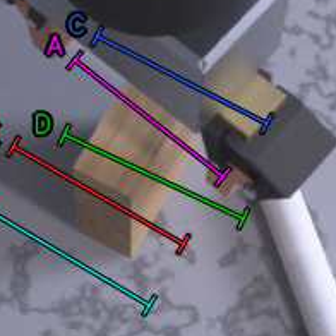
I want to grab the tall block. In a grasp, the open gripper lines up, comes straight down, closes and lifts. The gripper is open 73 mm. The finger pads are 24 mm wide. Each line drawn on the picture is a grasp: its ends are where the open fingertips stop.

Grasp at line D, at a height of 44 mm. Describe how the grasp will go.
It's held firmly, and lifts cleanly.
